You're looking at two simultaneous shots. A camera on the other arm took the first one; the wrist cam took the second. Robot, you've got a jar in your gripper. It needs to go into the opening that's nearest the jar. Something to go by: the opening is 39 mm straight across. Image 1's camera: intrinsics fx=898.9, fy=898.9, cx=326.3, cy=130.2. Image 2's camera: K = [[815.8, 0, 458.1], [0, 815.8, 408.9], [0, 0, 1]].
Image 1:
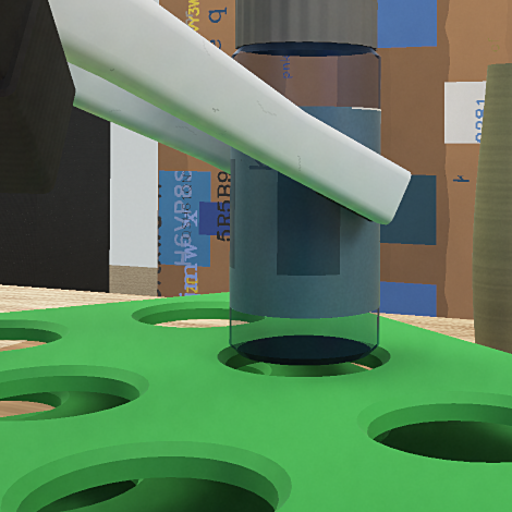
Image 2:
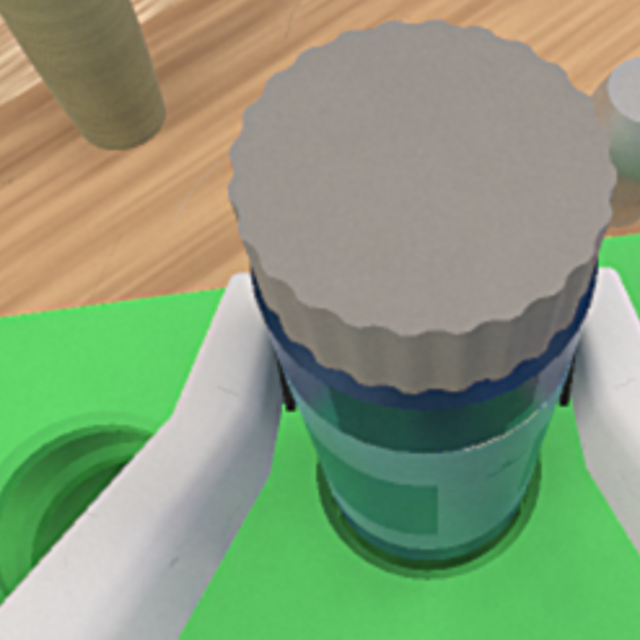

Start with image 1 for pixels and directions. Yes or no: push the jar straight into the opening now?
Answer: Yes. It's lined up and straight, so push it straight in.
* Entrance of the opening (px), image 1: [304, 354]
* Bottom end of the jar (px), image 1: [304, 349]
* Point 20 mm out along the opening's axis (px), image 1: [304, 274]
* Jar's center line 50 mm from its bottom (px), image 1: [305, 148]
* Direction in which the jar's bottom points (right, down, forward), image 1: [-0.01, 1.00, -0.02]
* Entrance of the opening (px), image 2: [429, 466]
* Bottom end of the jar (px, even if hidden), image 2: [429, 464]
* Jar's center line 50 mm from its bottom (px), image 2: [426, 344]
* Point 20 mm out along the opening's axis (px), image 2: [428, 429]
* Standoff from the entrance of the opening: 1.4 mm
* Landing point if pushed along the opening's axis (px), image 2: [429, 466]
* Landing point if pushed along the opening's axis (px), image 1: [304, 354]
